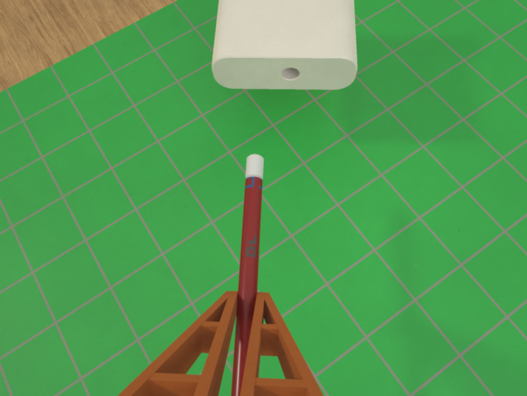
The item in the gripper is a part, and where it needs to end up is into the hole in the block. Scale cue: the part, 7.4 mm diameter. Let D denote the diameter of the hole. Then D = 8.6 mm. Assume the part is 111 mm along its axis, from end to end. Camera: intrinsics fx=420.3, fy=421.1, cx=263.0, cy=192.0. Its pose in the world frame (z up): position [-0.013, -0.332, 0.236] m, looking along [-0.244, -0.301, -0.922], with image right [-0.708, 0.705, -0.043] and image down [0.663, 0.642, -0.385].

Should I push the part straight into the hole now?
Not yet. Shift the part 14.2 mm to the right and 0.8 mm toward the viewer. Then push it straight in.

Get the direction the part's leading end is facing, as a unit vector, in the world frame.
[-0.74, -0.68, -0.01]

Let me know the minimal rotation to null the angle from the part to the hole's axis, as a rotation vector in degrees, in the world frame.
[-1, 1, 0]
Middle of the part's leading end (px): (255, 157)
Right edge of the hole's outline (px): (299, 74)
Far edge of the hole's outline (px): (289, 79)
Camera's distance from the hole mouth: 20.5 cm
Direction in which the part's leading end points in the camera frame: [0.04, -0.92, 0.40]
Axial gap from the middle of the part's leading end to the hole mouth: 43.7 mm
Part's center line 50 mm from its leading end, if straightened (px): (248, 272)
